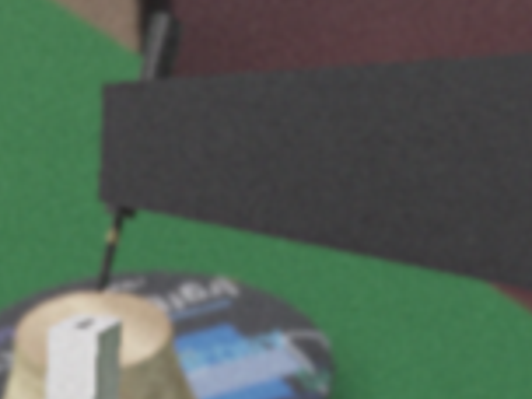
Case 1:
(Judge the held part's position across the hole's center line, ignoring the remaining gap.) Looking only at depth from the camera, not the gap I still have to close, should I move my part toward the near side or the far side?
Toward the near side.

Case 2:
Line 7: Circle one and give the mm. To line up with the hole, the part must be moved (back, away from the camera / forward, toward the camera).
Forward, toward the camera, 4 mm

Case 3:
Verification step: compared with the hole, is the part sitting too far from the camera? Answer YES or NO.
YES

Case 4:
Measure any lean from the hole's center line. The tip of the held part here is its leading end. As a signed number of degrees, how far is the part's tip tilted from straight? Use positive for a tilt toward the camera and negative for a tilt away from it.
+8°

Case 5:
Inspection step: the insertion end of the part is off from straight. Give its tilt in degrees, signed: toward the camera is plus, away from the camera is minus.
8°

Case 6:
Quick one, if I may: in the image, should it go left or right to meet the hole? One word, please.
left

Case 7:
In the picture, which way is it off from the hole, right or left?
right

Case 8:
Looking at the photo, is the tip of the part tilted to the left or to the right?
To the left.

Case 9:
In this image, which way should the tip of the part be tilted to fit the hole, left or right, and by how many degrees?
Right, 12 degrees
